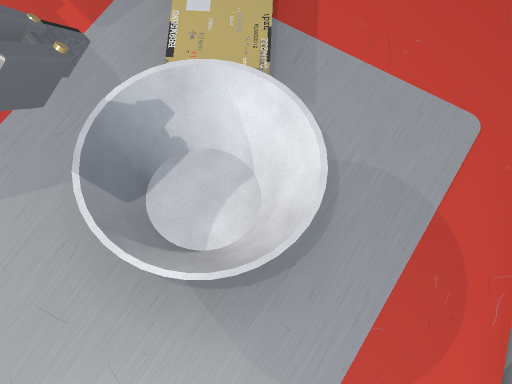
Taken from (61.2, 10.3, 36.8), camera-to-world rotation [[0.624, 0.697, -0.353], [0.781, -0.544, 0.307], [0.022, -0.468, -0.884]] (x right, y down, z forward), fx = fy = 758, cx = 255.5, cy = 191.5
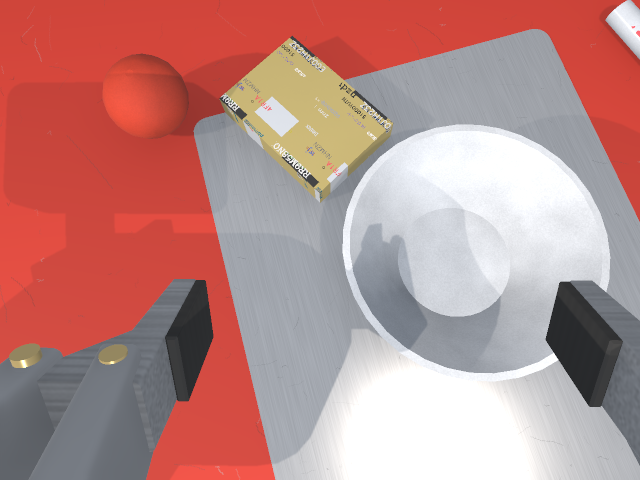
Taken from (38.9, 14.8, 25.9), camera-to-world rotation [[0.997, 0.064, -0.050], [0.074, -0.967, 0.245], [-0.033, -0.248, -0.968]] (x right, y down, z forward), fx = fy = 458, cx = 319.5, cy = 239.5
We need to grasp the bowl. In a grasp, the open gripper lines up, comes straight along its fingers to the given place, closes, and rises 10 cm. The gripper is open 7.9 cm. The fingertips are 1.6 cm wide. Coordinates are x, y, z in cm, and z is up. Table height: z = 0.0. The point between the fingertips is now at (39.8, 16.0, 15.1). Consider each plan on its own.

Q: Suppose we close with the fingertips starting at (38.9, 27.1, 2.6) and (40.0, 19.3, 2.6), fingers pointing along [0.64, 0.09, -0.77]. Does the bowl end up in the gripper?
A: No.

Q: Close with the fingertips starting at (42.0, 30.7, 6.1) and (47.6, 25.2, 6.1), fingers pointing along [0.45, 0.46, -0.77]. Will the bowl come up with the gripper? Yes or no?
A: No

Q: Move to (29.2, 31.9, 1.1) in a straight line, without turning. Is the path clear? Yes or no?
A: No

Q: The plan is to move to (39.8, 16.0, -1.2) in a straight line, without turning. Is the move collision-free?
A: No

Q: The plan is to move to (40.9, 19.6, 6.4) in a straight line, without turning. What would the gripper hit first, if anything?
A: Nothing

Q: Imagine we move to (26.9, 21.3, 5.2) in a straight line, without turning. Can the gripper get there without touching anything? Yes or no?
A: Yes
